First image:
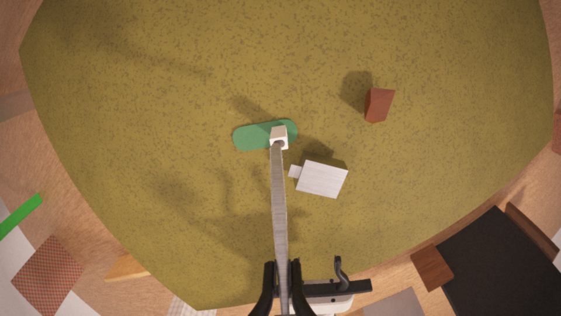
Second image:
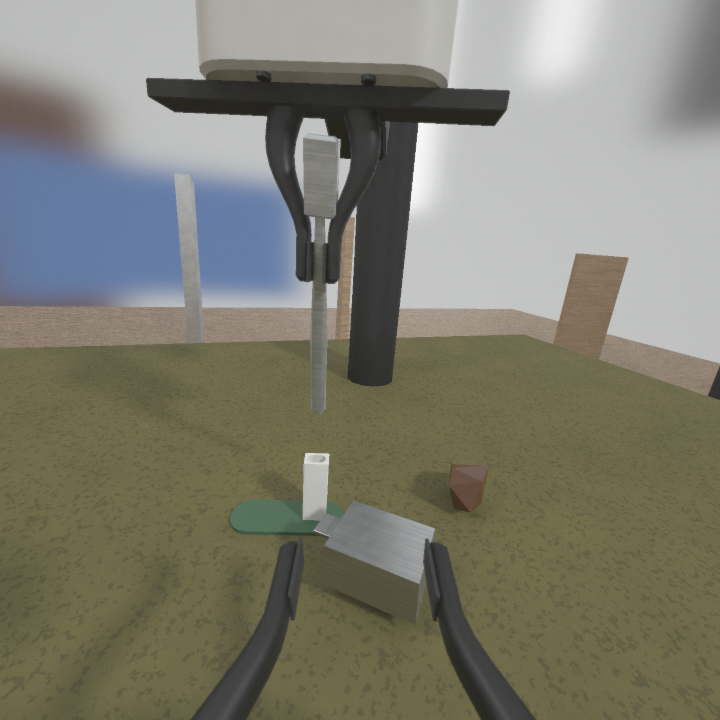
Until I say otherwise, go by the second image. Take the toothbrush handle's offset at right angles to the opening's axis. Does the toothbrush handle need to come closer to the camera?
Yes.
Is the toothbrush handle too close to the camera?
No.
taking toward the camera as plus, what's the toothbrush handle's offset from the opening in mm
-8.5 mm
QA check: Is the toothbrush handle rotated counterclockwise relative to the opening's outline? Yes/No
No
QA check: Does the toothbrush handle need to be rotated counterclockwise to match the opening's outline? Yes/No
Yes
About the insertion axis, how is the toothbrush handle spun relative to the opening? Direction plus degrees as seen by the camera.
CW 10°
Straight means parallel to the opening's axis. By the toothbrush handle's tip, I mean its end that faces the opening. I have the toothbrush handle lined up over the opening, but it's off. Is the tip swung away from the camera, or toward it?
Away from the camera.
